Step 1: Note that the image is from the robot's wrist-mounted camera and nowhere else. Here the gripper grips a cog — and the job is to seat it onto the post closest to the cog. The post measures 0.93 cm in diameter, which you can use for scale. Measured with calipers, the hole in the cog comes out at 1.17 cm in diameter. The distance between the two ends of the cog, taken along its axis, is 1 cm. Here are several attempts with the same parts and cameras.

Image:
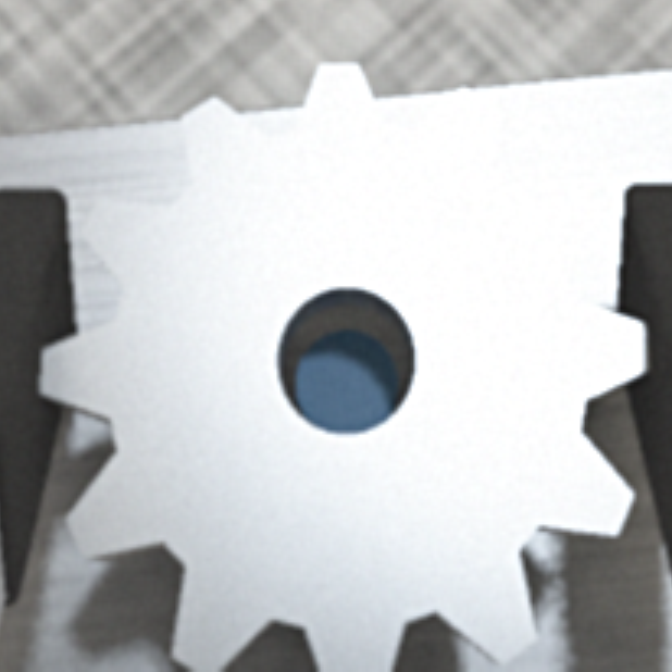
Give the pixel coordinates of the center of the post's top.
(347, 382)

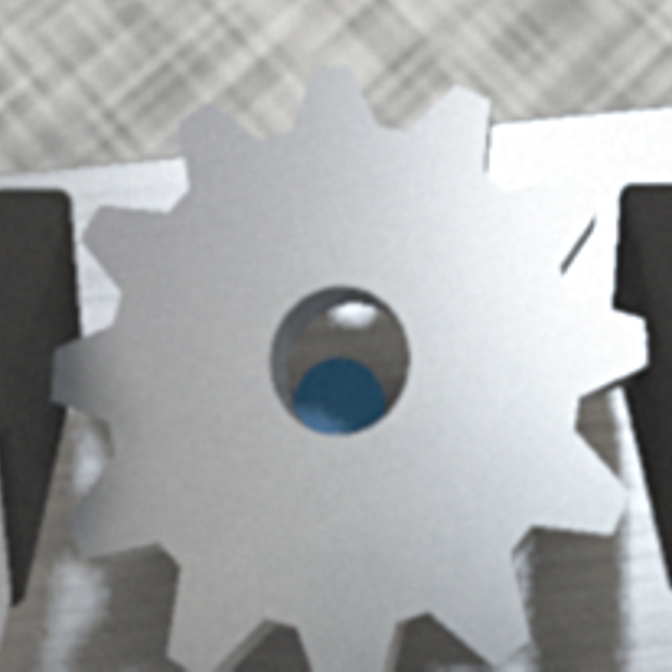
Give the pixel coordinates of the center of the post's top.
(338, 406)

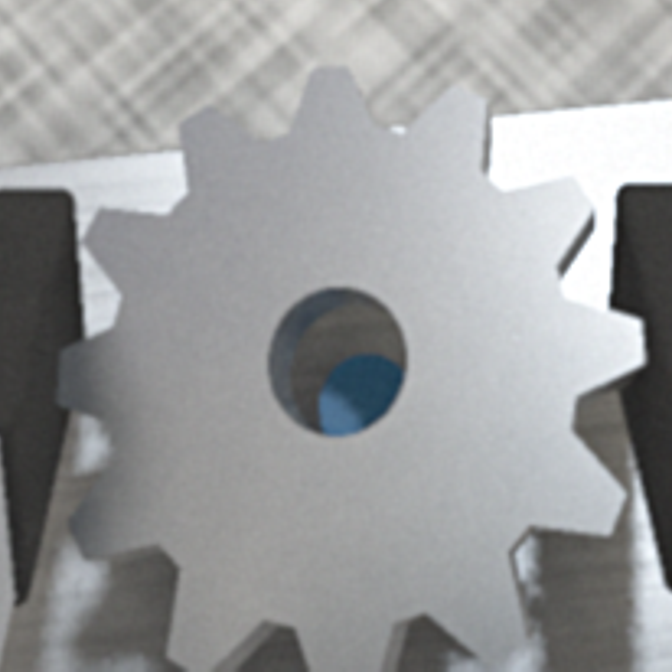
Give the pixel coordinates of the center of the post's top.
(368, 404)

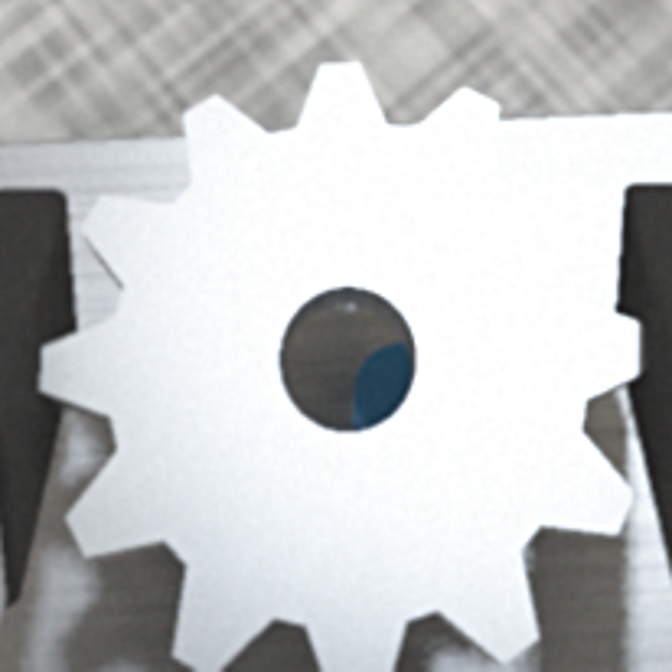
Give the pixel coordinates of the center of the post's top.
(401, 393)

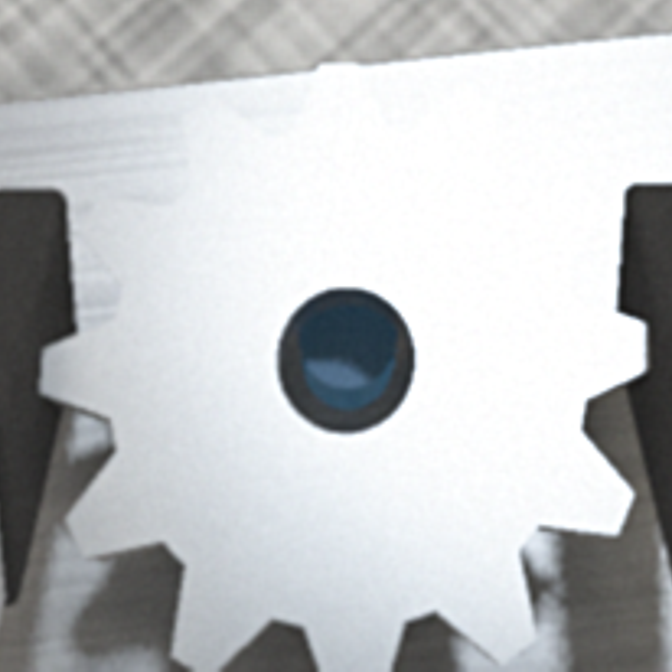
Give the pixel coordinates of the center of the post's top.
(347, 334)

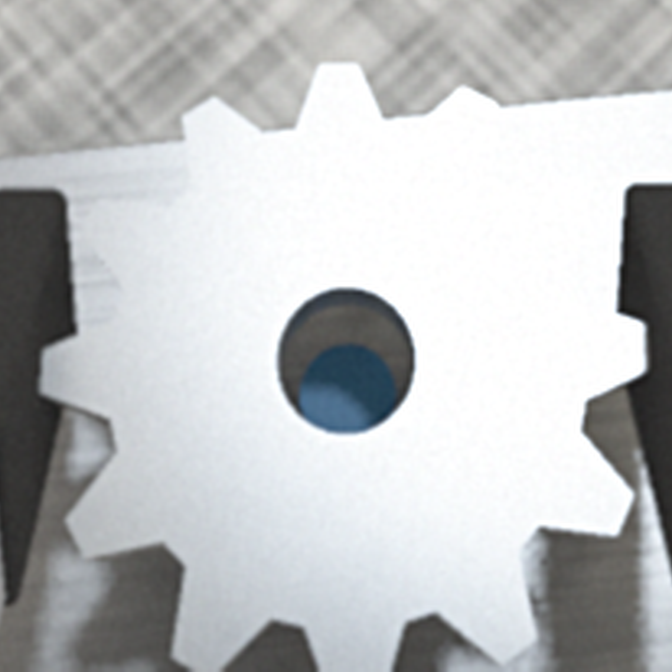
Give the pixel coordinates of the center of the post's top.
(347, 394)
